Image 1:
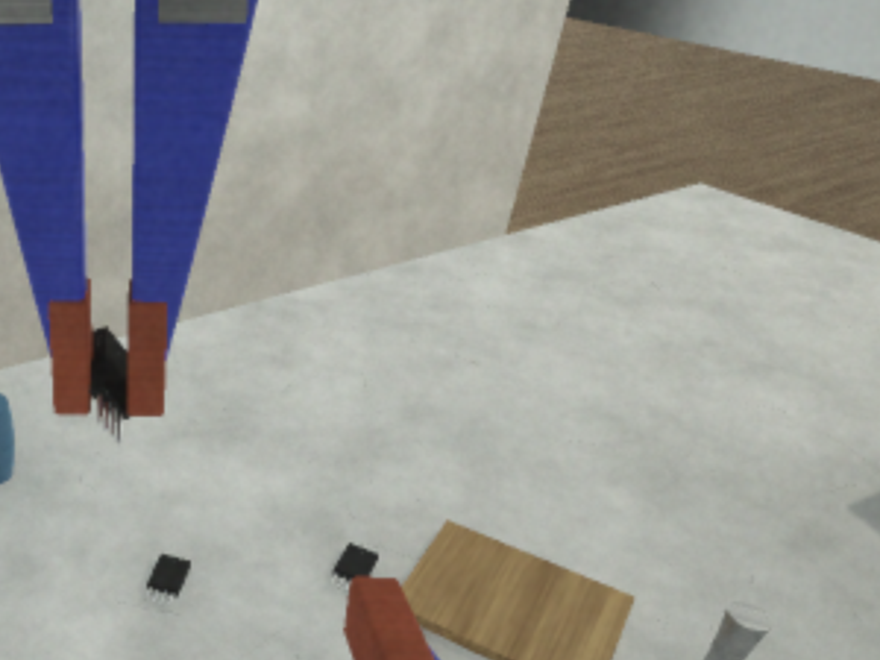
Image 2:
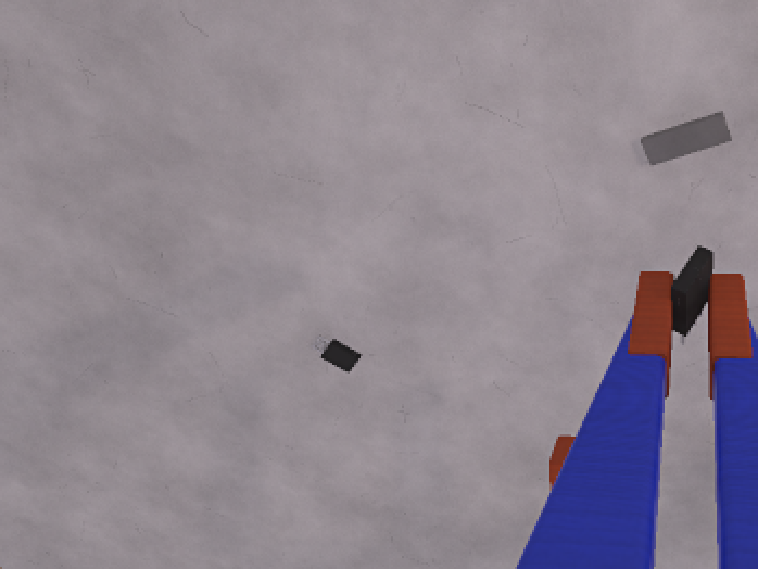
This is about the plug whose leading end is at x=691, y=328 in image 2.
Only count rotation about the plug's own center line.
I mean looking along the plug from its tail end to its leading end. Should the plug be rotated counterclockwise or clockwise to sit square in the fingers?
counterclockwise
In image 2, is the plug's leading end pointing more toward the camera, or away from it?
away
